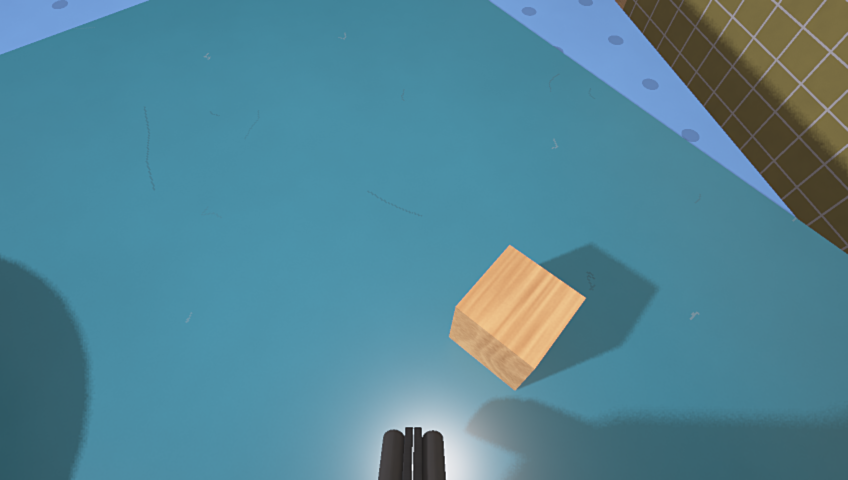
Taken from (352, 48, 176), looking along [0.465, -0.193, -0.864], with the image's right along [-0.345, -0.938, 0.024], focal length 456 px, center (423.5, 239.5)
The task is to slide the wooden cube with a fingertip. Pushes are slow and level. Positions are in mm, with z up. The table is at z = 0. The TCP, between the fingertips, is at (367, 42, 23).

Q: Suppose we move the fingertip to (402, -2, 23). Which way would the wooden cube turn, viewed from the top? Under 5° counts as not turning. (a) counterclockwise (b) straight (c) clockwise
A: c
